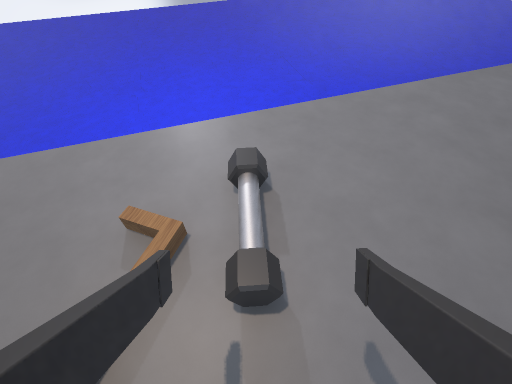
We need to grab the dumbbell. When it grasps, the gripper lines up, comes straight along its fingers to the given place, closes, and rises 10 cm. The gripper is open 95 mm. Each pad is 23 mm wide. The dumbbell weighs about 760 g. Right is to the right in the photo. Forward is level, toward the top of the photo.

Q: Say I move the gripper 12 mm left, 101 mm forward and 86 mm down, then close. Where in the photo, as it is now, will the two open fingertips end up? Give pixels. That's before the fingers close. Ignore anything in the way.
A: (204, 214) and (295, 213)

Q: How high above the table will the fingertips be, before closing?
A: 21 mm

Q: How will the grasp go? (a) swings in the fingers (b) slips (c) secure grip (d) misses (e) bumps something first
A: c

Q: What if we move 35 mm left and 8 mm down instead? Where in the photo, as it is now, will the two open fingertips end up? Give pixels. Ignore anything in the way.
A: (110, 278) and (285, 276)

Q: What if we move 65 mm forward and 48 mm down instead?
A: (204, 222) and (319, 221)
